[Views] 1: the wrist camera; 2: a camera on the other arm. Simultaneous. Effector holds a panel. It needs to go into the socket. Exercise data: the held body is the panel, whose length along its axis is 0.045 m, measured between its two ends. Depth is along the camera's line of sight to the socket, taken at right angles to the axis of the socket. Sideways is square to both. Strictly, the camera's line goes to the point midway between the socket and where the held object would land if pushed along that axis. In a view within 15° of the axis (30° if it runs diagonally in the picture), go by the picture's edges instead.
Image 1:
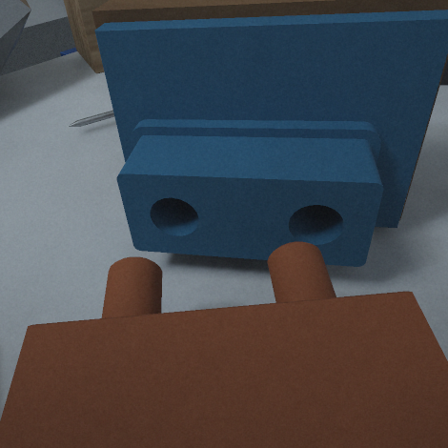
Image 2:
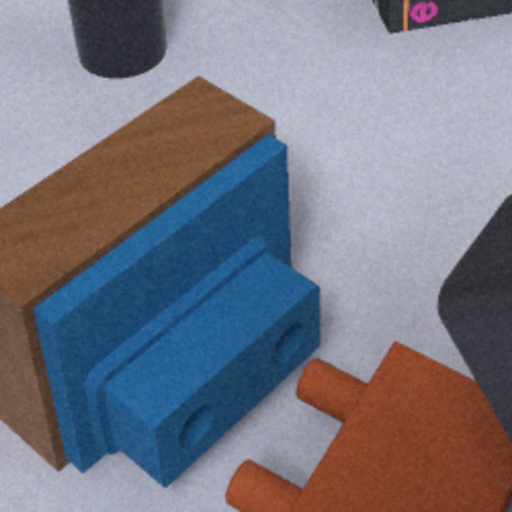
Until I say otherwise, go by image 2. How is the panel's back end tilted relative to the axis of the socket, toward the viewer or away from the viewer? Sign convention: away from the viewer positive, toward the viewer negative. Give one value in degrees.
11

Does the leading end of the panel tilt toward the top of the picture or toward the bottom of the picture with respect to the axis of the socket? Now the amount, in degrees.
8° down

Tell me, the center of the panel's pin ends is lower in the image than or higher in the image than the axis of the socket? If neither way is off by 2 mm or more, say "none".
Lower

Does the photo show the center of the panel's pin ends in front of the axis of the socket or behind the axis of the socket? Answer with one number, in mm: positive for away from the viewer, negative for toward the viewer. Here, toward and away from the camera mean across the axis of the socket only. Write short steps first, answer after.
Image 2: leading end at [271, 426], socket at [244, 383]
Image 1: leading end at [214, 263], socket at [242, 221]
Let g be the gap along the axis, d the offset away from image 2's camera, and s the offset downward in image 2
s ≈ 3.3 mm
In image 2 it looks 9.0 mm out along the axis: 0.89 g + 0.45 d = 9.0
In image 1 it looks -3.7 mm across the axis (right is positive): 0.56 d - 0.83 s = -3.7
Solving: g = 11.0 mm, d = -1.7 mm
Final answer: -1.7
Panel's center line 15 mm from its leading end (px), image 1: [222, 351]
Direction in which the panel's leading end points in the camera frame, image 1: [-0.05, -0.68, 0.73]
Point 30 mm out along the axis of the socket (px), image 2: [360, 471]
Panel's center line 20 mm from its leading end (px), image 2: [364, 476]
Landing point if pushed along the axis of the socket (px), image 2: [231, 395]
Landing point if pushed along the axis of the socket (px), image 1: [223, 220]
